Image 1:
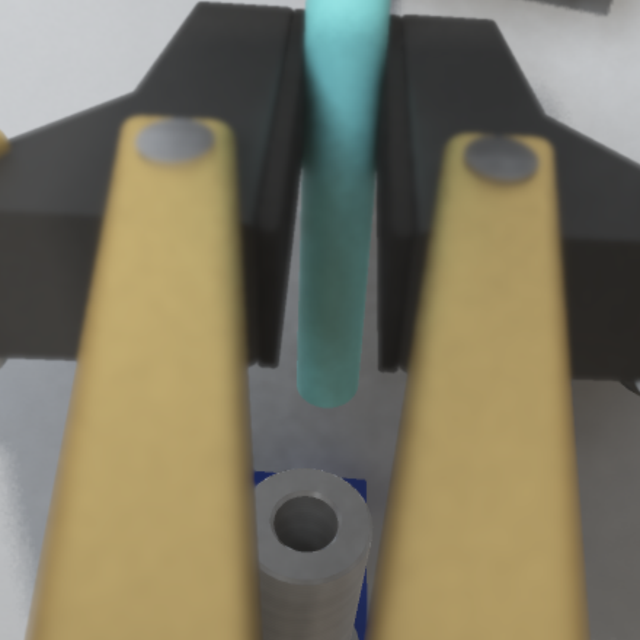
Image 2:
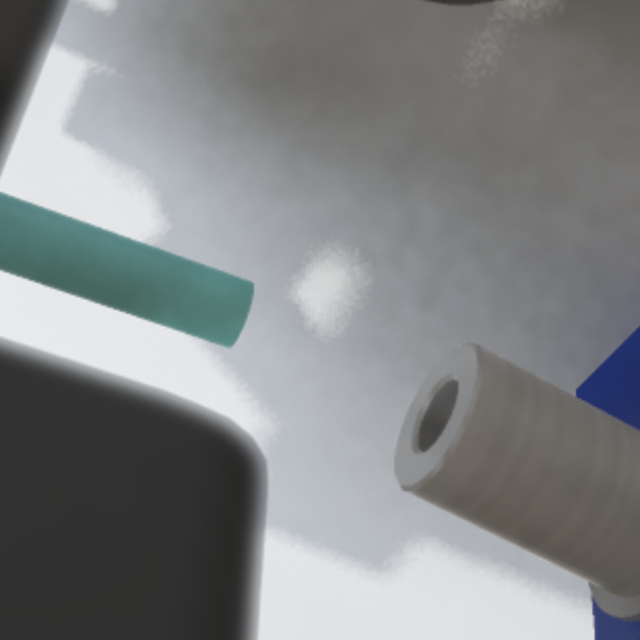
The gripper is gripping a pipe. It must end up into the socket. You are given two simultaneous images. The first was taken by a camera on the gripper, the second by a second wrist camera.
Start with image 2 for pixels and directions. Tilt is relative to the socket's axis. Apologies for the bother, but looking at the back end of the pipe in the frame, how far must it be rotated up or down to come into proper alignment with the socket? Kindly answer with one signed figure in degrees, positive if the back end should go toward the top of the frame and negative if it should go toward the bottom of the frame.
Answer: +8°
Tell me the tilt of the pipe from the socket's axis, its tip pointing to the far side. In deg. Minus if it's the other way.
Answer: 2
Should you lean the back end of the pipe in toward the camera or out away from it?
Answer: away
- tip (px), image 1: [327, 382]
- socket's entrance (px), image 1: [306, 520]
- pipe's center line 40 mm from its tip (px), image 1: [345, 55]
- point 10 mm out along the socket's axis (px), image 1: [315, 460]
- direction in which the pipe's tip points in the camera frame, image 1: [-0.08, 0.83, 0.55]
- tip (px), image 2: [240, 314]
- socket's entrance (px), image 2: [434, 413]
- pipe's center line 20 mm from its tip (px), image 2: [36, 243]
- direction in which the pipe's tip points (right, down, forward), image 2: [0.90, 0.35, 0.26]
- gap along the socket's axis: 0.0219 m
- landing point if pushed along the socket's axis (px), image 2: [434, 414]
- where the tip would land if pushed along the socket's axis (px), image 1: [306, 520]
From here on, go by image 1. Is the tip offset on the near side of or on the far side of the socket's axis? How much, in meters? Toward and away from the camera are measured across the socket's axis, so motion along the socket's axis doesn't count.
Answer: 0.0000 m
